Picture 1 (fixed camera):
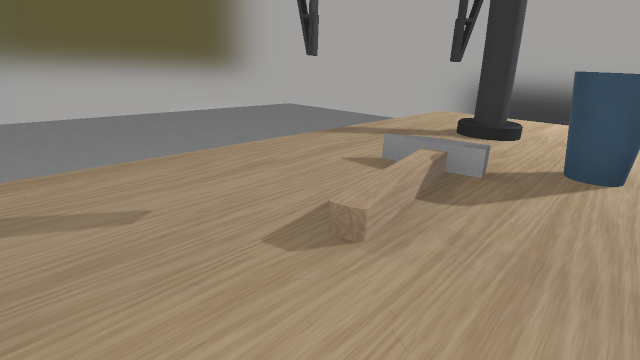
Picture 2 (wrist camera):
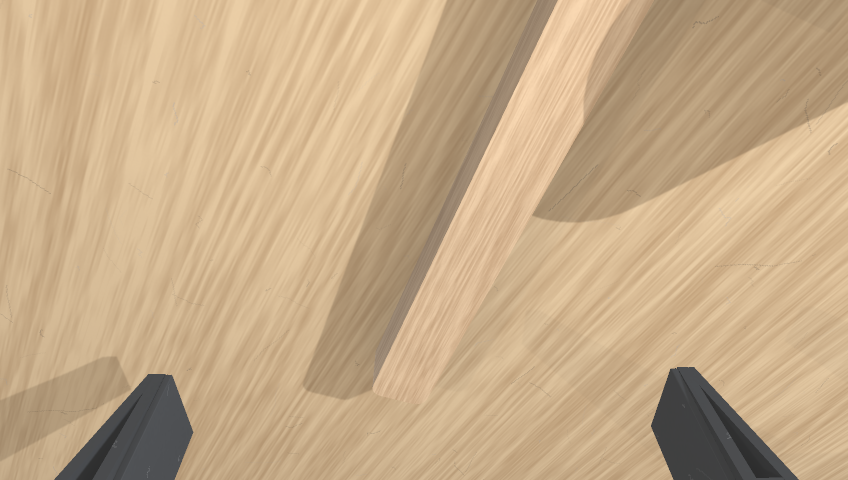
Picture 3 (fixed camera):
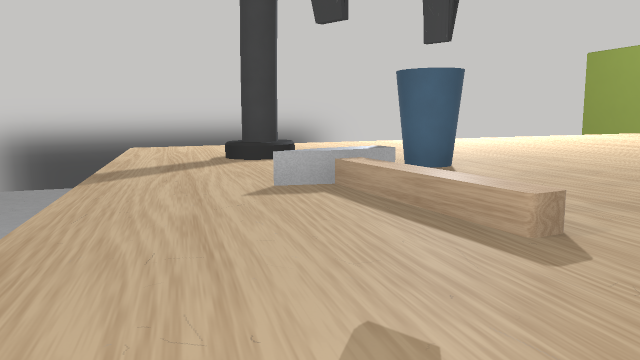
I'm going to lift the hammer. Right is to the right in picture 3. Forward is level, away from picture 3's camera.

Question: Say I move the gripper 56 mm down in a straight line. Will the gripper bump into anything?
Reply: No.
